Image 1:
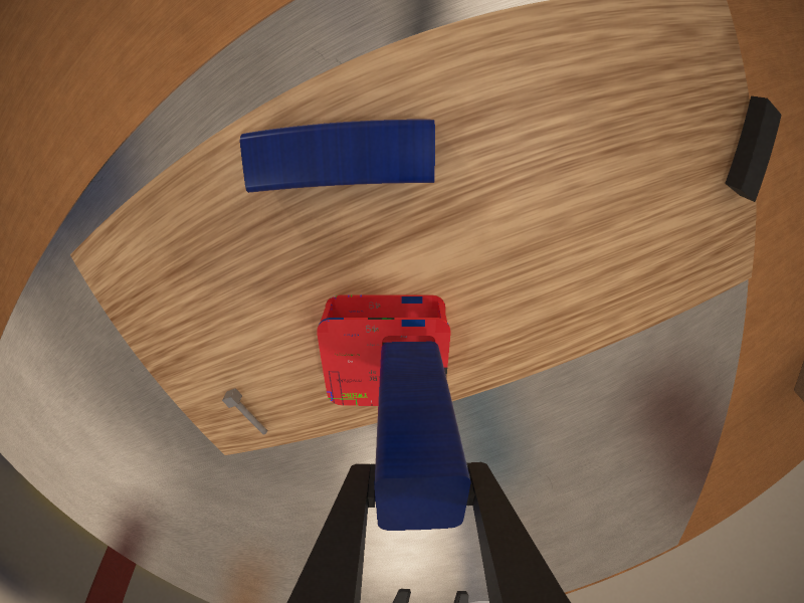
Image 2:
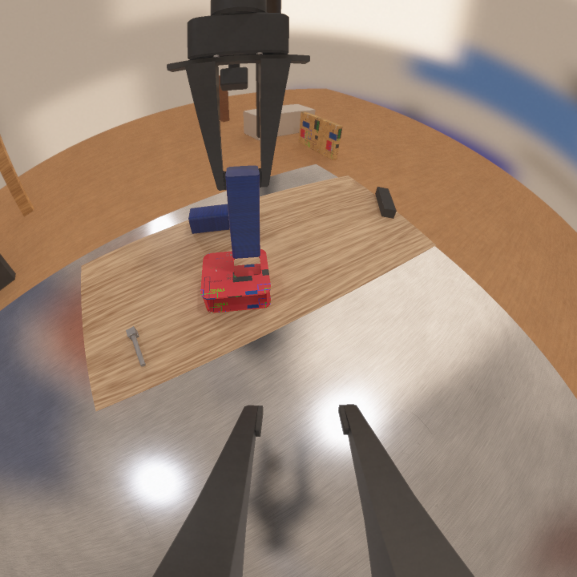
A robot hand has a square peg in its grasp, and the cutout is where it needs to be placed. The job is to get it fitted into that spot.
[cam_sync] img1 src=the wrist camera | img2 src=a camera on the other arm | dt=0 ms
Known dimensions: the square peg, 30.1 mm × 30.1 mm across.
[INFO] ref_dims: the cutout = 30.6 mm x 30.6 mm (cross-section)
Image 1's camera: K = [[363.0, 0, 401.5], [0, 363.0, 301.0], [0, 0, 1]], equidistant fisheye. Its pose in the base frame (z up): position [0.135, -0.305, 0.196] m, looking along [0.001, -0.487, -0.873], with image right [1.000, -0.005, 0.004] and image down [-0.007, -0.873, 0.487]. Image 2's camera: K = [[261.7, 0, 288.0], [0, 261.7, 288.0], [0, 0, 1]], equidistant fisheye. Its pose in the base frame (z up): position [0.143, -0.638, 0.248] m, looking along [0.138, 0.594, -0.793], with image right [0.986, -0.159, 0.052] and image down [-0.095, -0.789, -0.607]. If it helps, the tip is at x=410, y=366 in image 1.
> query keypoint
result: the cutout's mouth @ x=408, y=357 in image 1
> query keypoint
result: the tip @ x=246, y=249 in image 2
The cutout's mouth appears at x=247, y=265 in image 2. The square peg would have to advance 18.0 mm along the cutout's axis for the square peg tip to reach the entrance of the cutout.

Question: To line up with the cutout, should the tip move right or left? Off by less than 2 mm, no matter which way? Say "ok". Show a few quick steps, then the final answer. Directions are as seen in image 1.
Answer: Tip at x=410, y=366, cutout at x=408, y=357
Gap along the axis ≈ 18.0 mm
Pushed straight in, it lands at x=409, y=346
Its miss has a component of 1.0 px right
Scale that way ≈ 1.73 px/mm
Offset = 1.0 / 1.73 = 0.6 mm
Answer: ok
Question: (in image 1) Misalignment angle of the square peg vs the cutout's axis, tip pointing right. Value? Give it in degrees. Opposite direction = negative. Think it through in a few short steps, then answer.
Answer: Tip at x=410, y=366
50 mm back along its center line: x=415, y=428
If it were straight, that would be at x=412, y=439
The difference has a component of 3.0 px right
At about 2.37 px/mm, that's 3.0 / 2.37 = 1.3 mm
Its tail end leans asin(1.3 / 50) = 1° that way, so its tip points left
Answer: -1
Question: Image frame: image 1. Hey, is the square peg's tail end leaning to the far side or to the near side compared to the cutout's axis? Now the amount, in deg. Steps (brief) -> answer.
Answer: Tip at x=410, y=366
50 mm back along its center line: x=415, y=428
If it were straight, that would be at x=412, y=439
The difference has a component of 10.5 px to the near side
At about 1.49 px/mm, that's 10.5 / 1.49 = 7.0 mm
Its tail end leans asin(7.0 / 50) = 8° that way, so its tip points to the far side
Answer: Near side, 8°
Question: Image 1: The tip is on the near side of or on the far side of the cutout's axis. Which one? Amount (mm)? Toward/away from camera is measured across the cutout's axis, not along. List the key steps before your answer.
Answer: Image 1: tip at x=410, y=366, cutout at x=408, y=357
Image 2: tip at x=246, y=249, cutout at x=247, y=265
Let g be the gap along the axis, d the offset away from image 1's camera, and s the offset to the right in image 1
s ≈ 0.6 mm
In image 1 it looks 5.2 mm out along the axis: 0.62 g + 0.79 d = 5.2
In image 2 it looks 17.7 mm out along the axis: 0.68 g - 0.74 d + 0.01 s = 17.7
Solving: g = 17.9 mm, d = -7.5 mm
Answer: Near side, 7.5 mm
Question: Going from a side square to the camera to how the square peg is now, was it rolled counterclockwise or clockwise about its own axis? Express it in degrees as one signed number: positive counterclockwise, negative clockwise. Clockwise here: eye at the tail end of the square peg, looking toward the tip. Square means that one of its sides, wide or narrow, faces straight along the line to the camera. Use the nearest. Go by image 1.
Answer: -5
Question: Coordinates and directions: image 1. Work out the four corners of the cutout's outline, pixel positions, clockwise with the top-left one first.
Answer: x=381, y=335, x=436, y=335, x=433, y=376, x=383, y=376
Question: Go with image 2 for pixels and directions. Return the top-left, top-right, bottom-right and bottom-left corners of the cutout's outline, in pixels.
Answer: x=233, y=257, x=259, y=255, x=261, y=274, x=234, y=277
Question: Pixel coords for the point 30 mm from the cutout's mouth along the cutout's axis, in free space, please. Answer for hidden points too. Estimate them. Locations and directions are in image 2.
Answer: x=245, y=246
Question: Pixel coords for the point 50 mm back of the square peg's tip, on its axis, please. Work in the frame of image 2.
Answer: x=243, y=209
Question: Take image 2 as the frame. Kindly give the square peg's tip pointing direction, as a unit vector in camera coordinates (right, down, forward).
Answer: [-0.05, 0.72, 0.70]
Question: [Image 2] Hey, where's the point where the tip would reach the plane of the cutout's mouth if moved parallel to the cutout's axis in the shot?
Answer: x=247, y=260
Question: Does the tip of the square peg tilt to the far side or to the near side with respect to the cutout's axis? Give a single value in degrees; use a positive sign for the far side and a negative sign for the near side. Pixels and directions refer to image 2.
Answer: -8
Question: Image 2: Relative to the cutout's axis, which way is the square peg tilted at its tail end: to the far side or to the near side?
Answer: Far side
